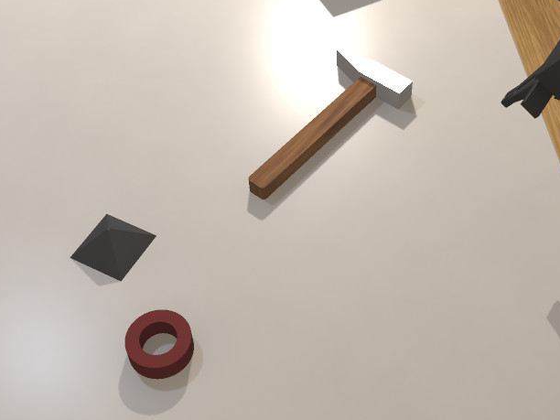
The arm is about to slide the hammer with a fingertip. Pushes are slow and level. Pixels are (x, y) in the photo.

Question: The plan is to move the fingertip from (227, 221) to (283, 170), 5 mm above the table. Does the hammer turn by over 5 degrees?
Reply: No
